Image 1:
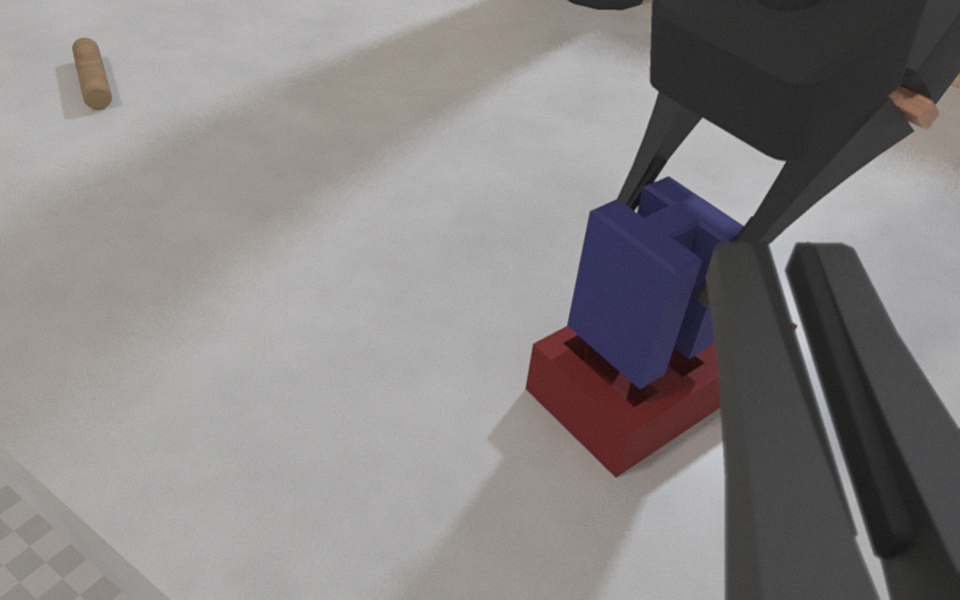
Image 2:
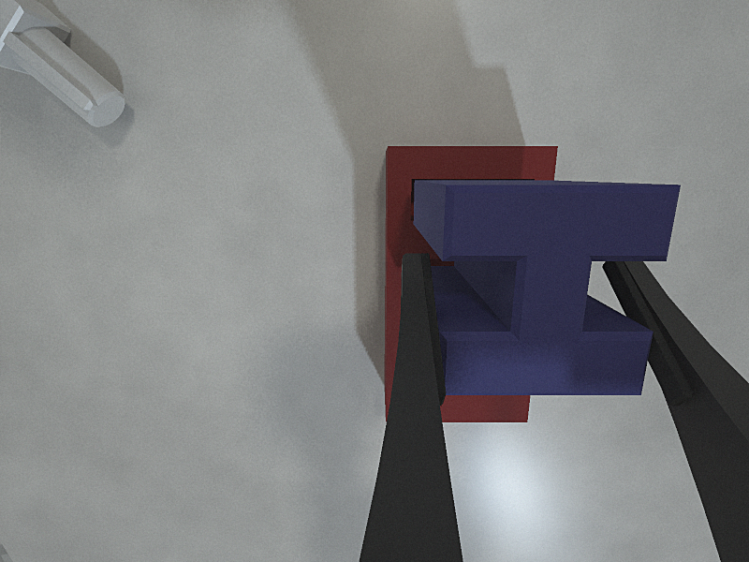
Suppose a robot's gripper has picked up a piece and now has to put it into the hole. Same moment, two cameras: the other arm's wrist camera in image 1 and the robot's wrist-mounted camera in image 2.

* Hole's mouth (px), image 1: [633, 353]
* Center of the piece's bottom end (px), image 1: [638, 337]
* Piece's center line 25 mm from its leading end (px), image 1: [652, 286]
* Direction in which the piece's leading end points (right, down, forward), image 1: [-0.07, 0.73, 0.68]
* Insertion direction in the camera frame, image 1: [-0.07, 0.73, 0.68]
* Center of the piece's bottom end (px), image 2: [475, 244]
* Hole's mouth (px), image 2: [469, 240]
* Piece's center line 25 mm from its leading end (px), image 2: [501, 262]
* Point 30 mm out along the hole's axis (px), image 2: [496, 259]
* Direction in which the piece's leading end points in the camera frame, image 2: [0.00, -0.26, 0.97]
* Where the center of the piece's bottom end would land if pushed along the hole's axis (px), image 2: [469, 240]
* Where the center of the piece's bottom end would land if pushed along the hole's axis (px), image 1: [633, 353]
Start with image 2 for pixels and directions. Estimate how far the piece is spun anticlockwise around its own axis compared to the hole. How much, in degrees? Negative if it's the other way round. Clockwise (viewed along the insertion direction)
0
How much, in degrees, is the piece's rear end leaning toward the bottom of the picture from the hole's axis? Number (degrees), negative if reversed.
0
